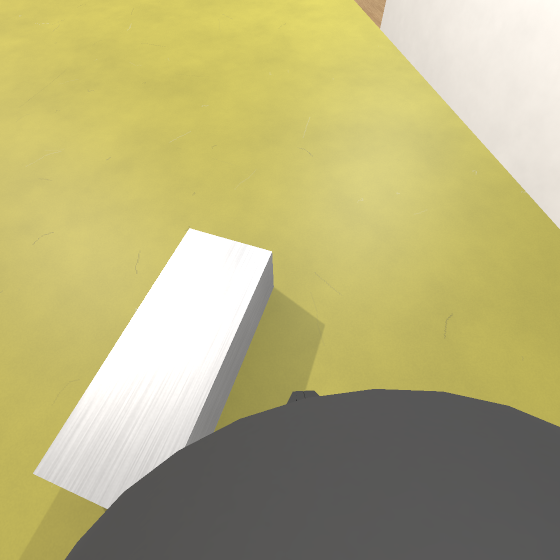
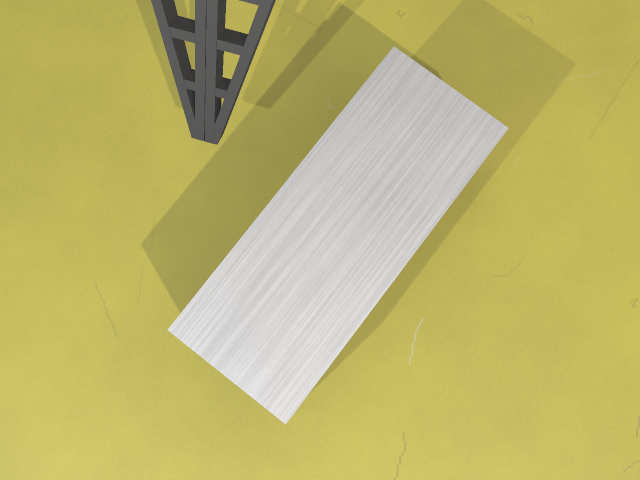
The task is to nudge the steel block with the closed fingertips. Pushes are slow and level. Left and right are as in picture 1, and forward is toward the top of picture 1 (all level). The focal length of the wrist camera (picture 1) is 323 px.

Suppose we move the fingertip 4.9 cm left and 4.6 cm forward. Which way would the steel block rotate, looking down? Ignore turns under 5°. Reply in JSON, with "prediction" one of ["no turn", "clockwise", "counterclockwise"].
{"prediction": "counterclockwise"}
